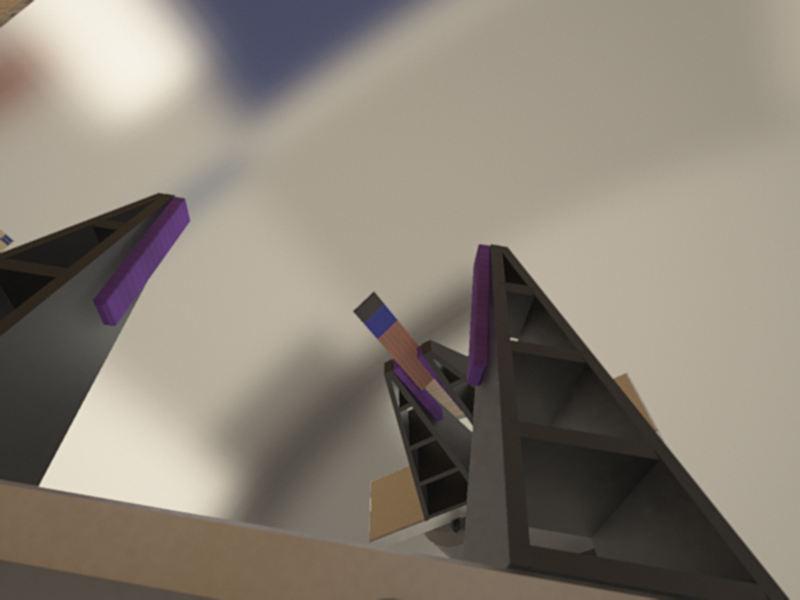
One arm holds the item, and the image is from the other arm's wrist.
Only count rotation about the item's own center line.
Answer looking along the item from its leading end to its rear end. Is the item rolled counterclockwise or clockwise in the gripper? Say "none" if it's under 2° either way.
Counterclockwise

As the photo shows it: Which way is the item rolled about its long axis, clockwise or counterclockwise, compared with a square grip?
Counterclockwise

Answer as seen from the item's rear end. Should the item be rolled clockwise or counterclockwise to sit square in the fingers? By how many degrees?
31° counterclockwise

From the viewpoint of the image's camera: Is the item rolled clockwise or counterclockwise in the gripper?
Counterclockwise

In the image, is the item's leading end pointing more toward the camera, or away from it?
Toward
